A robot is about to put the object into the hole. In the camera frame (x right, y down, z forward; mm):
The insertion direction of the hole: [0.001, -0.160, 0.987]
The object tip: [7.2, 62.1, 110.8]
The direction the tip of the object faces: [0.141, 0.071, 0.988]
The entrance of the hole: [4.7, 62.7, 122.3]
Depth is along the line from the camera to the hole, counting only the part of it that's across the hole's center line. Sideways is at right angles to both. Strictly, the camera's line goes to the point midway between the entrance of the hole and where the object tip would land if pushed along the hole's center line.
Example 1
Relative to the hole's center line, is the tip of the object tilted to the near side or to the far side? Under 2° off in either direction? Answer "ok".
Far side
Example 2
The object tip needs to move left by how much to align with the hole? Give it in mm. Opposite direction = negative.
+3
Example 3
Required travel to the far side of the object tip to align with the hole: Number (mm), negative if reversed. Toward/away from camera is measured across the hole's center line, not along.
+2
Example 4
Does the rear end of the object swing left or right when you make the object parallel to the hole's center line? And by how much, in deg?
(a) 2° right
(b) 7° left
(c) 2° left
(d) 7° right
d
